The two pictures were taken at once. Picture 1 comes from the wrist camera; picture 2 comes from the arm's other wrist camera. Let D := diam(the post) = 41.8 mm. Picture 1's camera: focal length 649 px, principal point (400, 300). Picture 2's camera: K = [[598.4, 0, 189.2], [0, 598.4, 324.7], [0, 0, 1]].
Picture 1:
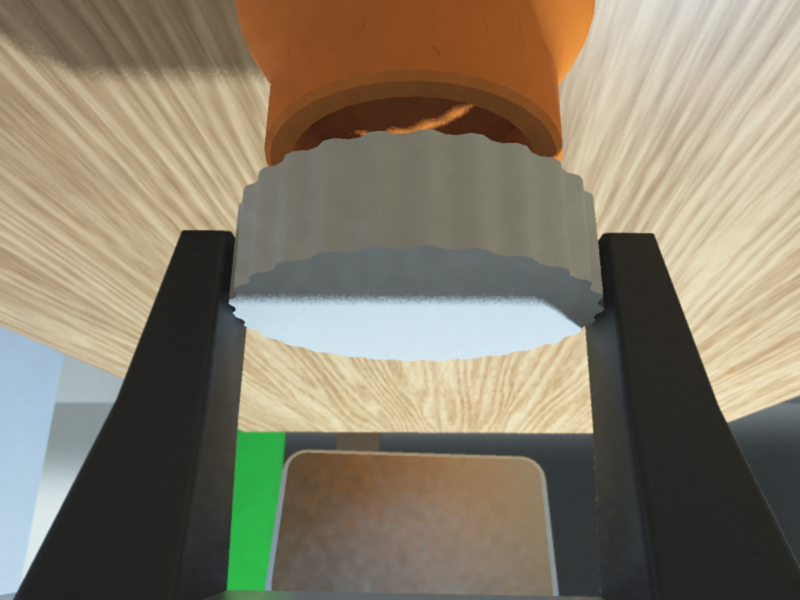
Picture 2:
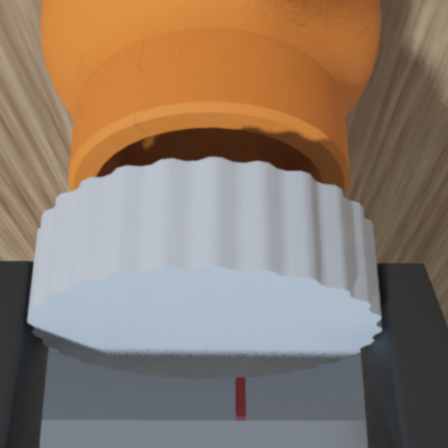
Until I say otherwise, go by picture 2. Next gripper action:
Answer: It's lined up and straight, so push it straight on.
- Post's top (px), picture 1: (412, 171)
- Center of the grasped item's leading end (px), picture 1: (415, 228)
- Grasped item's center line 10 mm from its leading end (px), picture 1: (415, 296)
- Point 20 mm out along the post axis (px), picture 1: (411, 303)
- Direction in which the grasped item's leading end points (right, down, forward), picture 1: [0.01, -0.95, 0.32]
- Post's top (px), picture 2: (208, 199)
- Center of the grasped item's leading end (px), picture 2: (204, 253)
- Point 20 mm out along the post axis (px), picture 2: (207, 324)
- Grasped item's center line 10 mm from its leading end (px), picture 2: (203, 317)
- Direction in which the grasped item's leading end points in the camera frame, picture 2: [0.02, -0.95, 0.33]
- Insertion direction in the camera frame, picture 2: [0.02, -0.95, 0.32]
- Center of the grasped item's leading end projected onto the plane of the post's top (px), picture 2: (205, 199)
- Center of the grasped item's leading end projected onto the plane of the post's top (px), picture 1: (416, 171)
